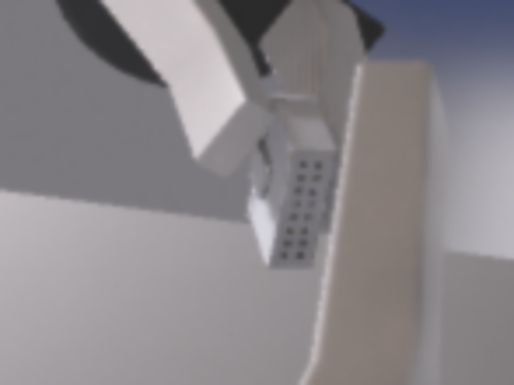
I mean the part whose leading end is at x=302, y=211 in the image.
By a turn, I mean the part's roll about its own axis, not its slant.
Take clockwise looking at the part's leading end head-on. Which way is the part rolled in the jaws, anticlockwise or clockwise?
anticlockwise
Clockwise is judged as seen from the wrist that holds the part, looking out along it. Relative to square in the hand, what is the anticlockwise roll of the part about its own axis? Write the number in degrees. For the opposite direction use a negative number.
-28
